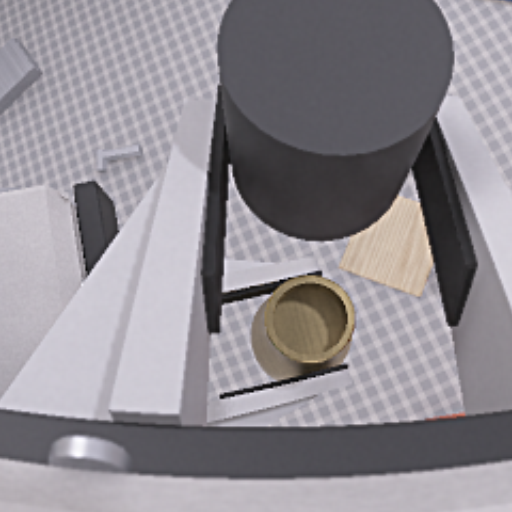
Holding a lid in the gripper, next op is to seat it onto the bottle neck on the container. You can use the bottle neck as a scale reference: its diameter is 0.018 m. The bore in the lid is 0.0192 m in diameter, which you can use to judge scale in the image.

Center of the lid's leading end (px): (318, 158)
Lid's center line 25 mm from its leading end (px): (334, 60)
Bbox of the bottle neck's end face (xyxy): [264, 275, 355, 362]
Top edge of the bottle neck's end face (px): (309, 274)
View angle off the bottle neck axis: 7°
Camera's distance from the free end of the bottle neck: 14.3 cm
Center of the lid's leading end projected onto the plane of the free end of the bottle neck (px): (300, 247)
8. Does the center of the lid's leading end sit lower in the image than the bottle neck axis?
No
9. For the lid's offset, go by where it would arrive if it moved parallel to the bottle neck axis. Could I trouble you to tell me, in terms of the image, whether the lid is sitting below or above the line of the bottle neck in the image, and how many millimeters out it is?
Above, 14.8 mm
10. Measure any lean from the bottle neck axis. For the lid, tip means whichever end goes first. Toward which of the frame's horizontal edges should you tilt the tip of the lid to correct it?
Toward the top edge
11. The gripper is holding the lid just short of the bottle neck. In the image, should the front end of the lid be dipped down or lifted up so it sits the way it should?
up
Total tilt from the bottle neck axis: 3°
